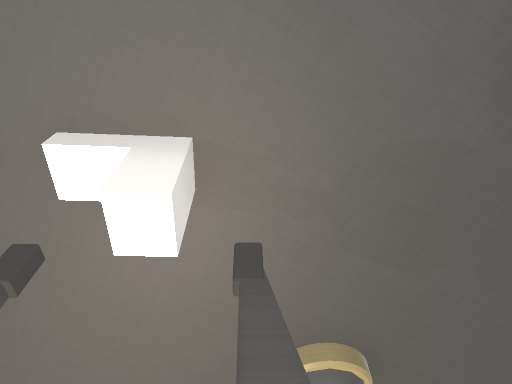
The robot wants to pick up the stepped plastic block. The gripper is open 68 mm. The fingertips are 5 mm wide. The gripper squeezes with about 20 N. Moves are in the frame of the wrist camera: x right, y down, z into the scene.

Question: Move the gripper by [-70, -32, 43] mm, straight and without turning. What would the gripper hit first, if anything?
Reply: The stepped plastic block
